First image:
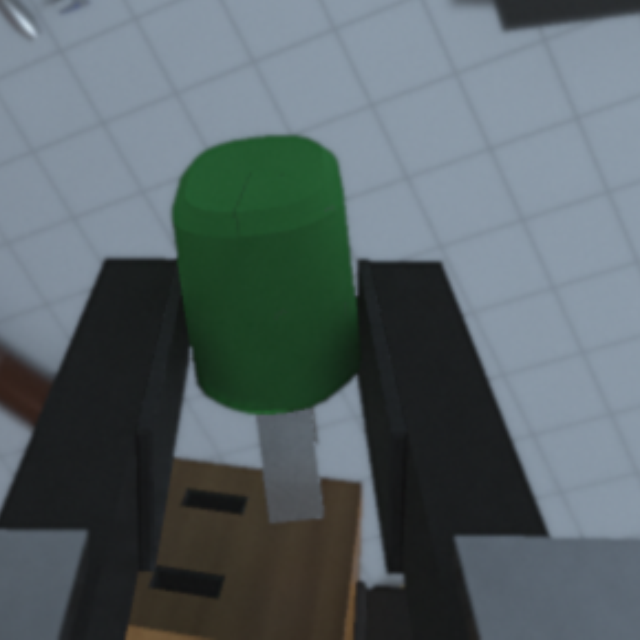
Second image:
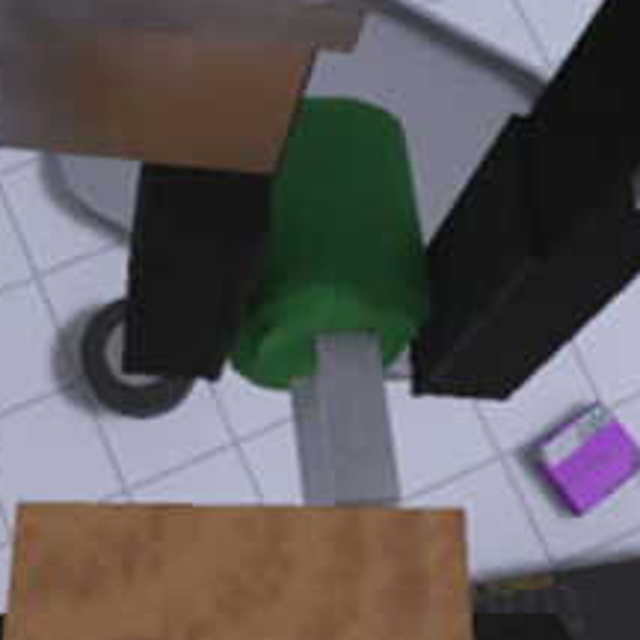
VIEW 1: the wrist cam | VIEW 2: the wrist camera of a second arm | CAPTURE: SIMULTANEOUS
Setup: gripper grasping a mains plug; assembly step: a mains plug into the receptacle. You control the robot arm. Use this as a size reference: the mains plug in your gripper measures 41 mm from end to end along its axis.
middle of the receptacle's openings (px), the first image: (201, 539)
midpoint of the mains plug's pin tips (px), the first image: (295, 479)
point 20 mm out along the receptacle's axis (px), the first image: (200, 386)
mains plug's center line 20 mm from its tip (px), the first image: (277, 333)
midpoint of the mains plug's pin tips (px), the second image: (352, 521)
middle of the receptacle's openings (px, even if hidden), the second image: (246, 540)
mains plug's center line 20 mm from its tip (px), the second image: (326, 330)
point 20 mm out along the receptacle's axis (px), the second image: (250, 337)
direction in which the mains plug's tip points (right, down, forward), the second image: [0.10, 0.93, -0.36]
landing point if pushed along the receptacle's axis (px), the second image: (352, 559)
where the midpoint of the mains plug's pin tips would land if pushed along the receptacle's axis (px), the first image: (295, 506)

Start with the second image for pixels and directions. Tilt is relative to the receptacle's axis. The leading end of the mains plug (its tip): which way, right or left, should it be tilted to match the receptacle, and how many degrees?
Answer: Left, 7°

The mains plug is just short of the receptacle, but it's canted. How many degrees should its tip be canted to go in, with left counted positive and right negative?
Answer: +7°

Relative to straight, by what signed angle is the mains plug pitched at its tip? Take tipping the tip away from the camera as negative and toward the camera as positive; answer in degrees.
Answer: -2°

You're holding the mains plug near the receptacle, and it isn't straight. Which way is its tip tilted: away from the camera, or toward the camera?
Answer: away

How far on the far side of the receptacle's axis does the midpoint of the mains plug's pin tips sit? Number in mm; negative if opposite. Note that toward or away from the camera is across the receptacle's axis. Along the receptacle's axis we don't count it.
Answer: +7.6

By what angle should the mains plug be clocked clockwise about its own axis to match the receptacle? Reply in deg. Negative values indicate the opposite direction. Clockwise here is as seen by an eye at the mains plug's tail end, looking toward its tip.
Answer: +10

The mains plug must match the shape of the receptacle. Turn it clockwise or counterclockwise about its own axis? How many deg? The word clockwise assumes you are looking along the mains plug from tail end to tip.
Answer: 10° clockwise
